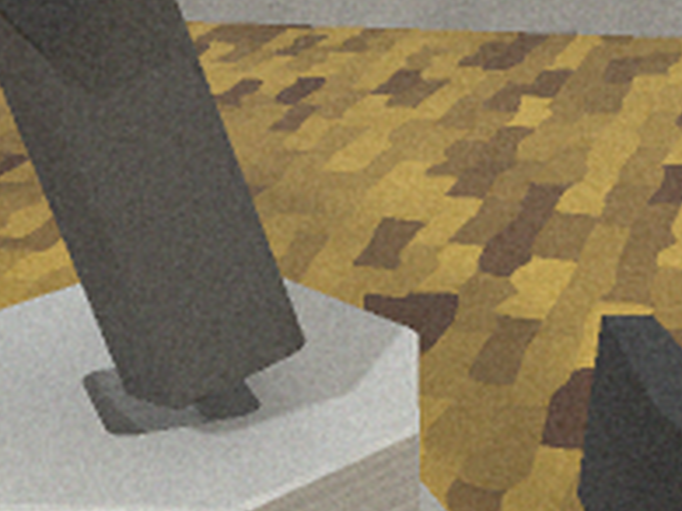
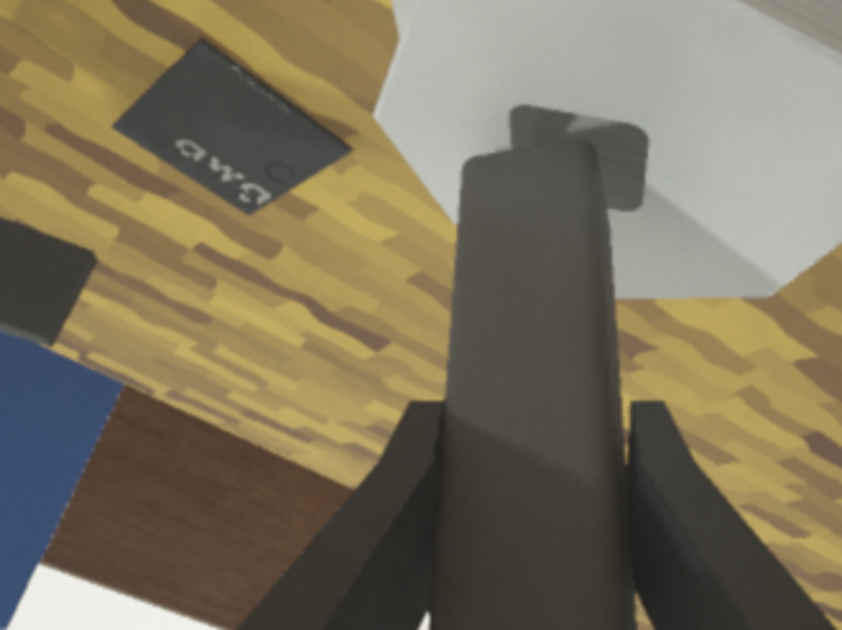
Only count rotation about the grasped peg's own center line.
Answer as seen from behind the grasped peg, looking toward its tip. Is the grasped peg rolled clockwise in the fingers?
No

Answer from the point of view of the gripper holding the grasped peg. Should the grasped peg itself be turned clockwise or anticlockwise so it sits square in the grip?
Clockwise

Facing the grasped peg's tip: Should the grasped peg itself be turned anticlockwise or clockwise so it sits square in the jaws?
Anticlockwise

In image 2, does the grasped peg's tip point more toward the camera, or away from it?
Away

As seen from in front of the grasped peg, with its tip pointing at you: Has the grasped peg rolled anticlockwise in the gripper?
No
